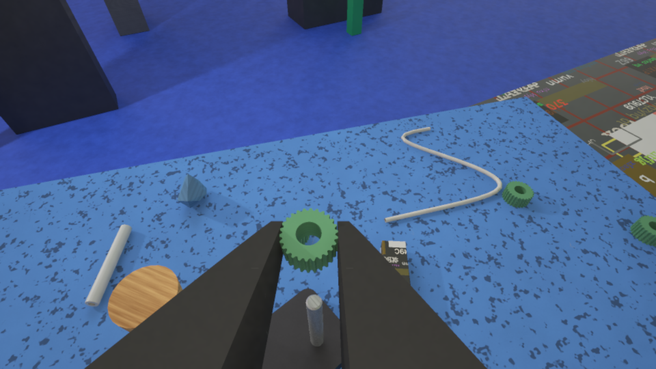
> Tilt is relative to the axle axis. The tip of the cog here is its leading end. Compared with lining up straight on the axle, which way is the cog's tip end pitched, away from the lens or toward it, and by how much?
Away from the lens, 8°
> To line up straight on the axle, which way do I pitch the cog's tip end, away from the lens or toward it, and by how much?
Toward the lens, 8°
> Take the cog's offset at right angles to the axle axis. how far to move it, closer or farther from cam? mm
closer, 3.2 mm
